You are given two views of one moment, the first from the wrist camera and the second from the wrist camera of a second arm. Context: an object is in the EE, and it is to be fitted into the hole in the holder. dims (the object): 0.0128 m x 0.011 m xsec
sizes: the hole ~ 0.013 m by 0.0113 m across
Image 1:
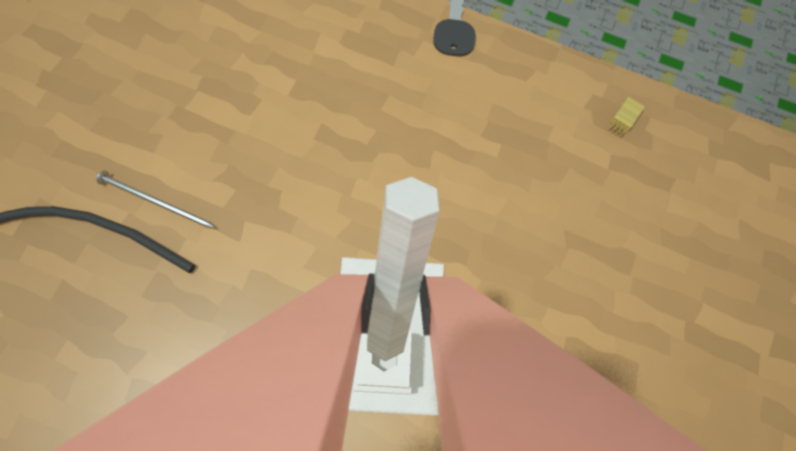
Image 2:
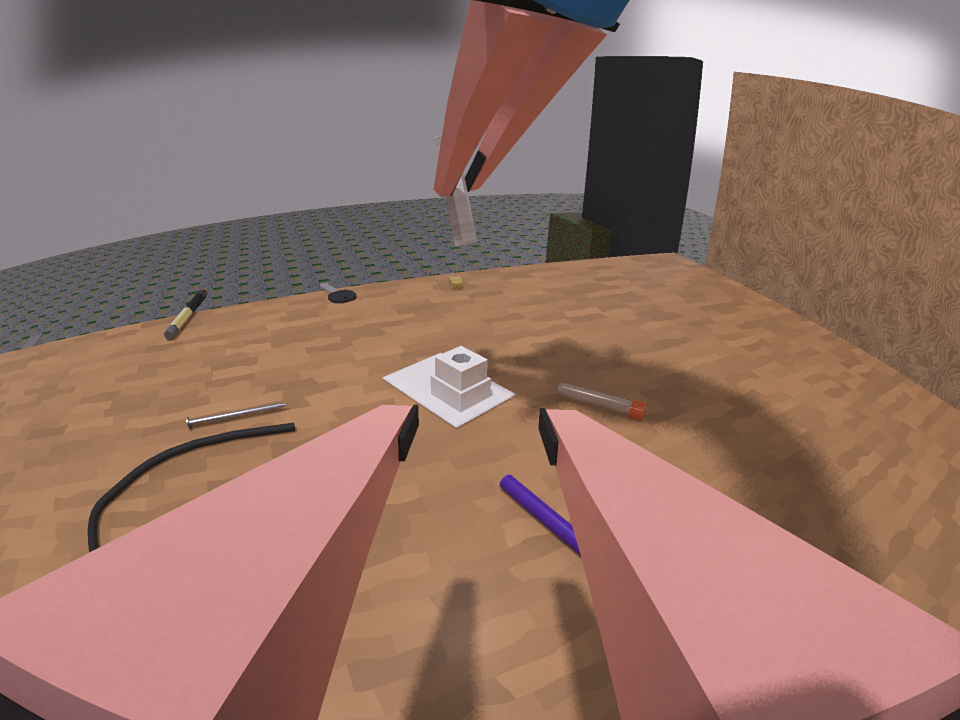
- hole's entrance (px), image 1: [384, 356]
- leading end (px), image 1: [385, 342]
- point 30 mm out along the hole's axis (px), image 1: [387, 348]
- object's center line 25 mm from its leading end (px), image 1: [393, 295]
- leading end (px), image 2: [466, 244]
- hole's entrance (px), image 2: [461, 358]
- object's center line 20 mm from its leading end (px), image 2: [459, 209]
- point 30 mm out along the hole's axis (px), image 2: [462, 313]
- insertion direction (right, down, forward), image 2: [-0.04, 0.87, 0.49]
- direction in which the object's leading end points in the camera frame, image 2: [0.19, 0.96, 0.22]
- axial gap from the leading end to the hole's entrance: 73.7 mm
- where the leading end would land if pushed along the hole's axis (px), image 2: [463, 361]
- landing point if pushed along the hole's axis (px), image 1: [379, 365]

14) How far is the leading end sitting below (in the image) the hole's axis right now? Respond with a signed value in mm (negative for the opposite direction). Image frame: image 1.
+3.6

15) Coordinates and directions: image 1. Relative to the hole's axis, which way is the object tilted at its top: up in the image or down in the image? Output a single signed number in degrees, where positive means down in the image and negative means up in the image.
-21

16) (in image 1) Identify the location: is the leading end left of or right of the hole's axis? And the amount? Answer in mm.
2.2 mm left

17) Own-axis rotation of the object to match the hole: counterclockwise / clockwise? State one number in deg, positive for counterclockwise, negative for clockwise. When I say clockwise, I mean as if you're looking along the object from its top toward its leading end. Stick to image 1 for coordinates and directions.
-2

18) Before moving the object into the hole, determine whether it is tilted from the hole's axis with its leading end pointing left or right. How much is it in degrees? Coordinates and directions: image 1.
3° left

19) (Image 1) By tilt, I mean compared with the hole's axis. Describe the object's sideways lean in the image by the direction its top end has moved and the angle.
Right, 3°

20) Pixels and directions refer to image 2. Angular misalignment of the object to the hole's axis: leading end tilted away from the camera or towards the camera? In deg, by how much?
17° towards

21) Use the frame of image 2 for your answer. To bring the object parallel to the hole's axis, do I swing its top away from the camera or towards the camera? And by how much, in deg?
17° towards
